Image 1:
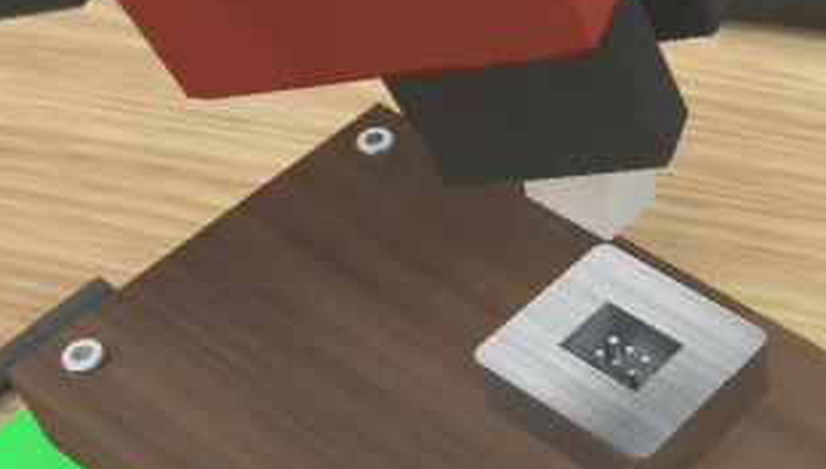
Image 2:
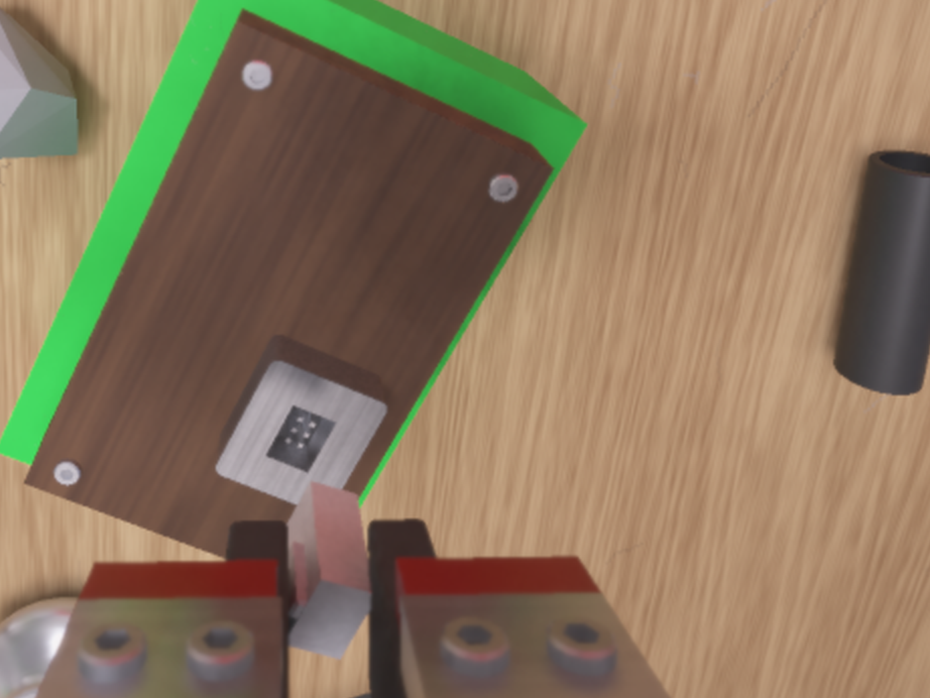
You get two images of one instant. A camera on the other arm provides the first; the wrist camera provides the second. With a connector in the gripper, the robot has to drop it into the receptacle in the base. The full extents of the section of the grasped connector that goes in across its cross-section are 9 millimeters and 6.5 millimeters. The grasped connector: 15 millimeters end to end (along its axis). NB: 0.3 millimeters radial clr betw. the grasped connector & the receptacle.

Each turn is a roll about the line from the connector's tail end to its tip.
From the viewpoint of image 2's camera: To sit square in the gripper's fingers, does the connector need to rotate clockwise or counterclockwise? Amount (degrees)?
23 degrees counterclockwise

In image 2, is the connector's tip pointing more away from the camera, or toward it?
Away

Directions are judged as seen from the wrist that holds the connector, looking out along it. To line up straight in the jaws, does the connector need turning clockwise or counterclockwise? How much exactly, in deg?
23 degrees counterclockwise
